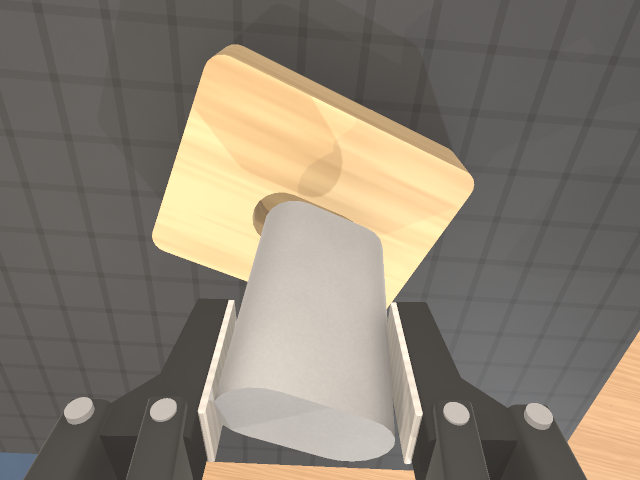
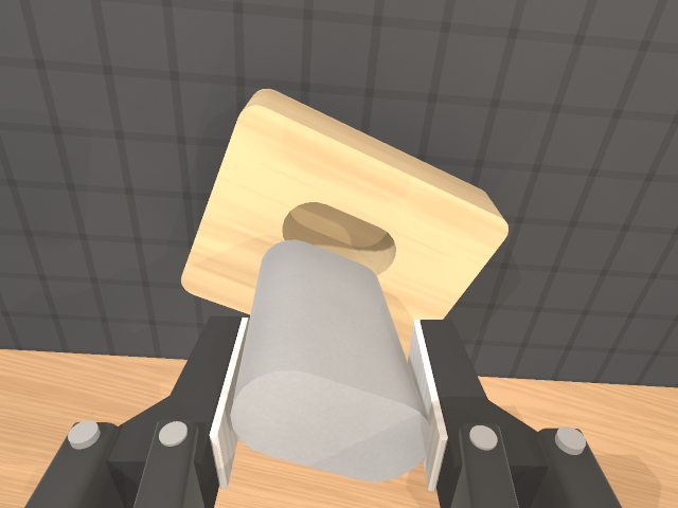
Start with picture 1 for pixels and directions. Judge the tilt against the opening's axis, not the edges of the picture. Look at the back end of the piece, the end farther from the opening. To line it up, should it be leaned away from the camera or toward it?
Toward it

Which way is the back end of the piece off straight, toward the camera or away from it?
Away from the camera, by 8°.

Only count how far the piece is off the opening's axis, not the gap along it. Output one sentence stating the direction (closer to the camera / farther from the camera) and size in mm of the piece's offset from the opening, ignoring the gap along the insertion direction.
The piece is 5.7 mm closer to the camera.

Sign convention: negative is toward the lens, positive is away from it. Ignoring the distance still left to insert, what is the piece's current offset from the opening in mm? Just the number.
-5.7

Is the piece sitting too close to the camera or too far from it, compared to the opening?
Too close

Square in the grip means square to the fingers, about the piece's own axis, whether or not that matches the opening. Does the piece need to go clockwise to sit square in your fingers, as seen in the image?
No

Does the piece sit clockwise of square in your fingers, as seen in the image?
Yes

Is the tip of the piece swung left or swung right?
It's swung right.

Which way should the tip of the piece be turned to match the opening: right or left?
Left

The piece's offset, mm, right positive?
5.9 mm

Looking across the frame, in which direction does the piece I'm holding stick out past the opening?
To the right.

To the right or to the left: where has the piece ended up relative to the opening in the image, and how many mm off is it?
To the right, 5.9 mm
